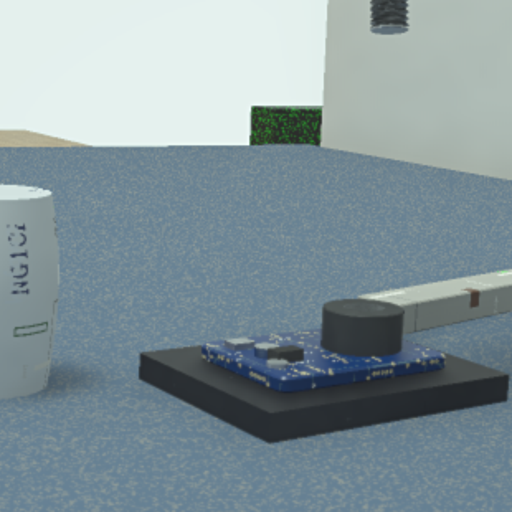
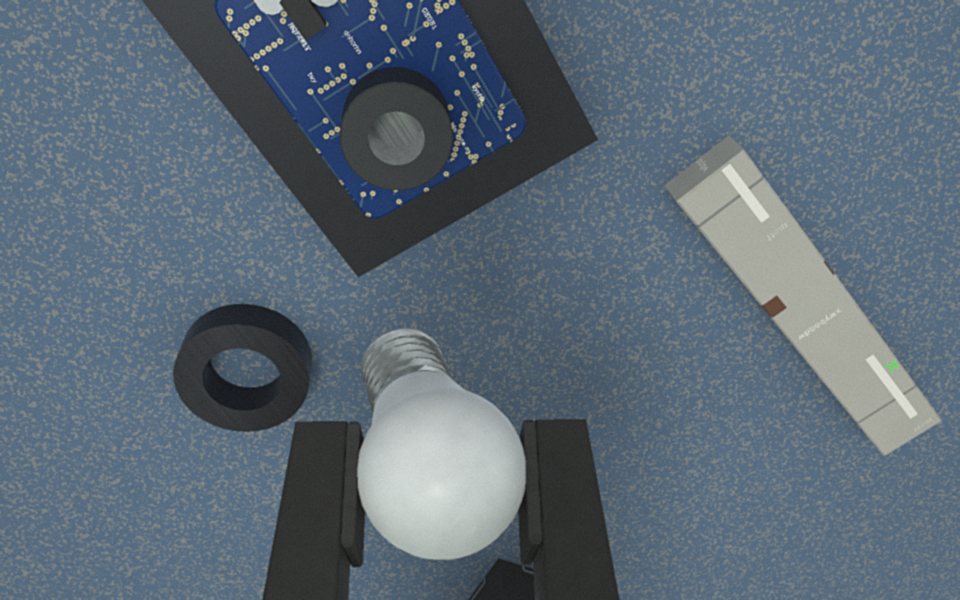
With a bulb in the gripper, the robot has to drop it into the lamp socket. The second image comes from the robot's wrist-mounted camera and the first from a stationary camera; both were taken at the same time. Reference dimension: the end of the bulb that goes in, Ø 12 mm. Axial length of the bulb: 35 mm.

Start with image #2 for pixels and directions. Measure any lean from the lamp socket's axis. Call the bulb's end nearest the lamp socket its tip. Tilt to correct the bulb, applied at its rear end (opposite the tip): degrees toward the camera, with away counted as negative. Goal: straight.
-2°
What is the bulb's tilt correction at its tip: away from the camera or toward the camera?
The tip needs 2° toward the camera.
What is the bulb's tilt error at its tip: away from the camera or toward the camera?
The tip is off by 2° away from the camera.
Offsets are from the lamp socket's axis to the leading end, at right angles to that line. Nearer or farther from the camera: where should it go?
nearer
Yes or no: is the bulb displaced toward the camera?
No
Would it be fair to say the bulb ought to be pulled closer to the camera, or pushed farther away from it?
pulled
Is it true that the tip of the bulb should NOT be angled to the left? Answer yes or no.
yes
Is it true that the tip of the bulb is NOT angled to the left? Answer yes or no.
no
